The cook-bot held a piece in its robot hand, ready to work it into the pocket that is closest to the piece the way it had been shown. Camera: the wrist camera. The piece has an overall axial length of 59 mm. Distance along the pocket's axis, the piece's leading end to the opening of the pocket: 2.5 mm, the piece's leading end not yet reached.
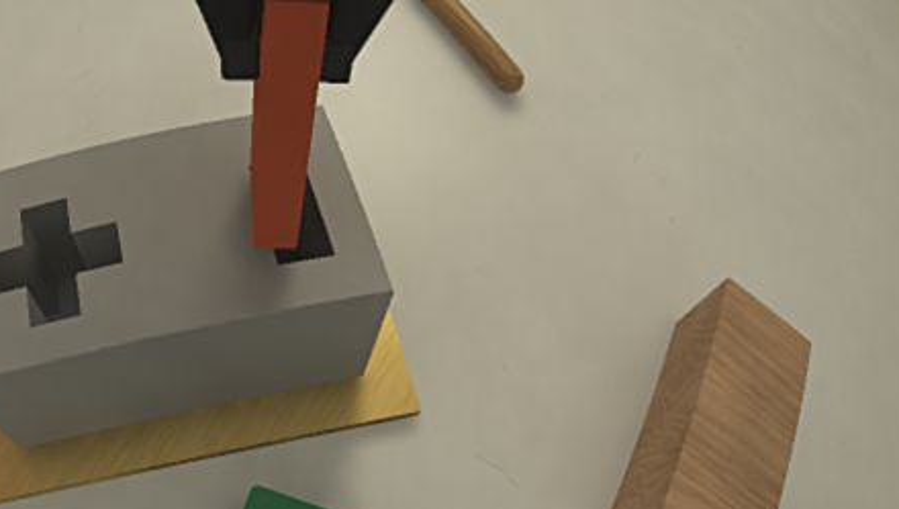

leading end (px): [272, 204]
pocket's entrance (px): [290, 208]
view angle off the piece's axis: 43°
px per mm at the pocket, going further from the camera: 3.5
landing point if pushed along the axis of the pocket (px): [272, 211]
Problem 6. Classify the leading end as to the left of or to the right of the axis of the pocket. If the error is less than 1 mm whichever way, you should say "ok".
left
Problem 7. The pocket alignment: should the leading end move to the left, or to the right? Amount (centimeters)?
right, 0.4 cm
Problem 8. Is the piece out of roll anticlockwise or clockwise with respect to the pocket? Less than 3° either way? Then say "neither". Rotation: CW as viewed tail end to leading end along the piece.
clockwise
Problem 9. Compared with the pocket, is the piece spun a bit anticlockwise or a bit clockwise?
clockwise
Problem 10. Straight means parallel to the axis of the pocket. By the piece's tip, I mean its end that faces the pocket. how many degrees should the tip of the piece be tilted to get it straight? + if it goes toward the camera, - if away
-6°
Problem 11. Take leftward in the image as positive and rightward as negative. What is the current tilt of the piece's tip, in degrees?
2°
